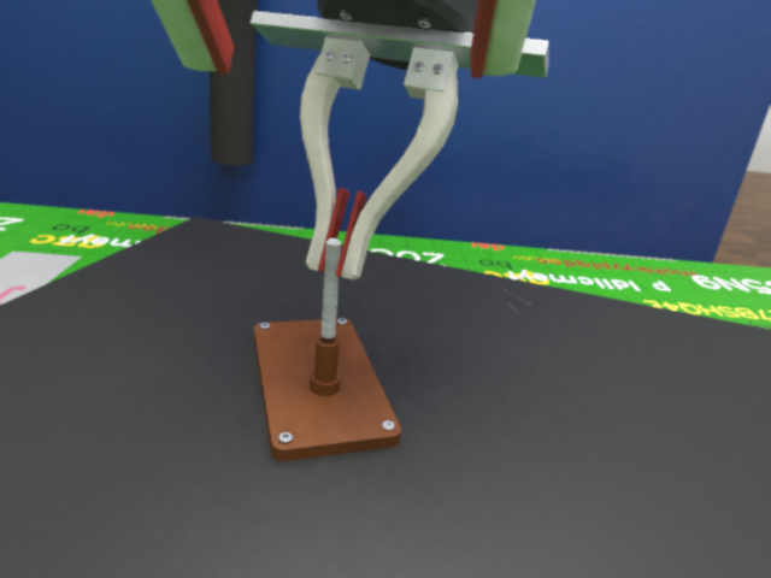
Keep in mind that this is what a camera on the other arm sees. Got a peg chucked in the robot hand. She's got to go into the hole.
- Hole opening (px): x=327, y=340
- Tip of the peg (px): x=328, y=336
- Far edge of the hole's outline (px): x=327, y=336
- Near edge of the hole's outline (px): x=327, y=343
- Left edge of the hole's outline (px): x=320, y=339
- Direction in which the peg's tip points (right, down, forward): [-0.10, 0.91, 0.41]
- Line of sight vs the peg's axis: 60°
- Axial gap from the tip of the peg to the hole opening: 1.8 mm
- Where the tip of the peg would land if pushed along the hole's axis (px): x=327, y=340
